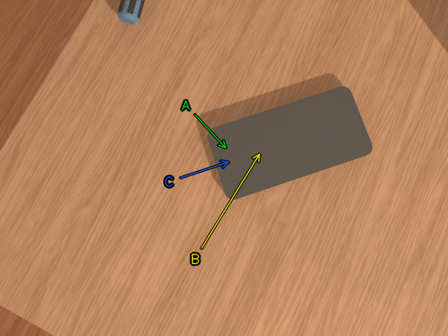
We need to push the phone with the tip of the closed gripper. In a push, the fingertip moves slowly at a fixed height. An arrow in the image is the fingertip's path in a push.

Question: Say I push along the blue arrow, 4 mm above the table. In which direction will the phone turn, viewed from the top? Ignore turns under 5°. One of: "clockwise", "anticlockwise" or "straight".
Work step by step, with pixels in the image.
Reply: The push goes from [180, 177] to [228, 162].
In the image, it goes mostly right.
The center of mass is at [289, 141].
The push's line passes through the center of mass.
Pushing right, through the center of mass, slides it with almost no turn.
Answer: straight
